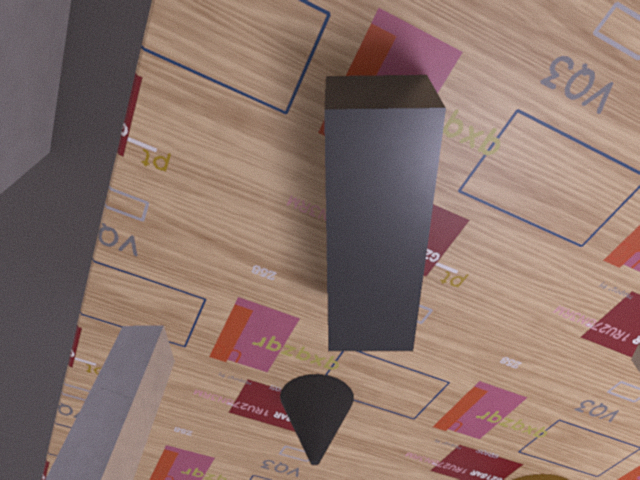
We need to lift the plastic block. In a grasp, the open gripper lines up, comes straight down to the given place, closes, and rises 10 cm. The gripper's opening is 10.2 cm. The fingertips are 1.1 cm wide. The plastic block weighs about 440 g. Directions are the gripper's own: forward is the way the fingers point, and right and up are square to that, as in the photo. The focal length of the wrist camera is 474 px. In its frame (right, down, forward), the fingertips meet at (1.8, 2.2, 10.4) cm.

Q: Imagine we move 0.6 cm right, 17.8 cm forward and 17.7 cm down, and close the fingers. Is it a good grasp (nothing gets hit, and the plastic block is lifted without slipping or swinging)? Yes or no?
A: No

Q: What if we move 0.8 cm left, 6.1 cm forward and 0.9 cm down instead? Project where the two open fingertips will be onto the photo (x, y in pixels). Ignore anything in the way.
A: (203, 224) and (507, 220)

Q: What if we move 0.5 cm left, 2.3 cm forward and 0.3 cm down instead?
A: (177, 285) and (566, 281)
